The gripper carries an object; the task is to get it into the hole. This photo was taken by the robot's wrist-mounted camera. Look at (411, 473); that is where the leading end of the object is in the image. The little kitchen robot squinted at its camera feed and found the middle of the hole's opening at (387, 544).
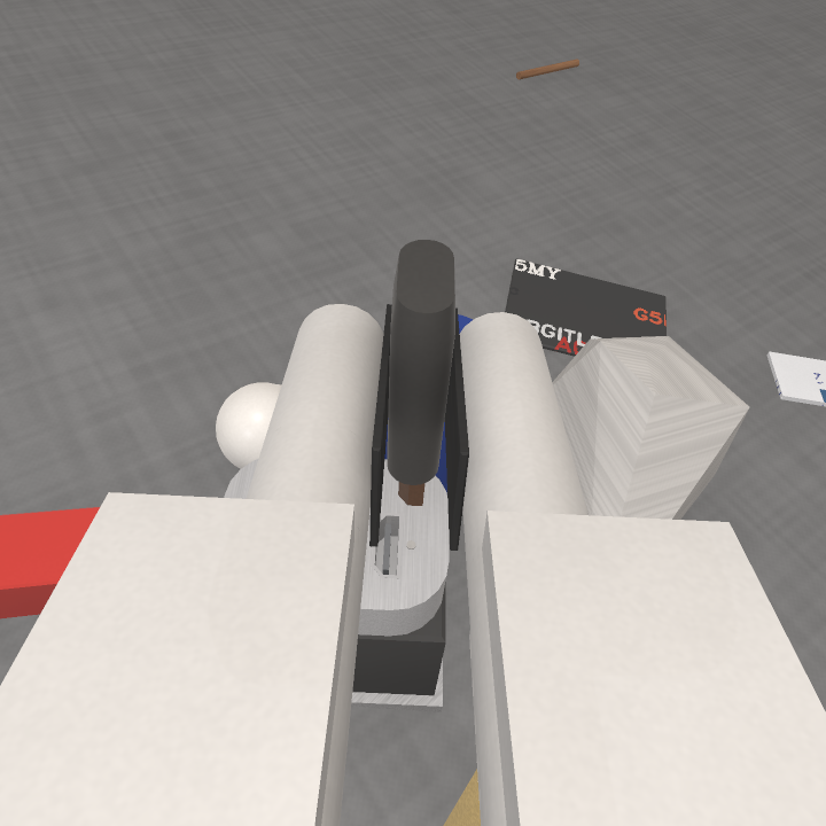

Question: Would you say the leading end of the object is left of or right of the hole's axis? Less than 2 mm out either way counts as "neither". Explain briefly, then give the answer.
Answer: Tip at (411, 473), hole at (387, 544)
Gap along the axis ≈ 28.0 mm
Pushed straight in, it lands at (405, 546)
Its miss has a component of 18.3 px right
Scale that way ≈ 4.63 px/mm
Offset = 18.3 / 4.63 = 4.0 mm
Answer: right
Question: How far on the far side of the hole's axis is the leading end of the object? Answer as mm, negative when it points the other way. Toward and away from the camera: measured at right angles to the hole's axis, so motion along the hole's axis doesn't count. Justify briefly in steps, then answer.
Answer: Tip at (411, 473), hole at (387, 544)
Gap along the axis ≈ 28.0 mm
Pushed straight in, it lands at (405, 546)
Its miss has a component of 1.4 px toward the camera
Scale that way ≈ 4.14 px/mm
Offset = 1.4 / 4.14 = 0.3 mm
Answer: -0.3
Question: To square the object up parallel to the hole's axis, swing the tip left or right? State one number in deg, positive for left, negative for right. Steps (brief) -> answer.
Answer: Tip at (411, 473)
30 mm back along its center line: (419, 363)
If it were straight, that would be at (420, 364)
The difference has a component of 0.8 px left
At about 6.52 px/mm, that's 0.8 / 6.52 = 0.1 mm
Its tail end leans asin(0.1 / 30) = 0° that way
Answer: 0
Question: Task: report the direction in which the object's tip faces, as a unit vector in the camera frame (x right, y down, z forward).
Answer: [-0.04, 0.63, 0.78]
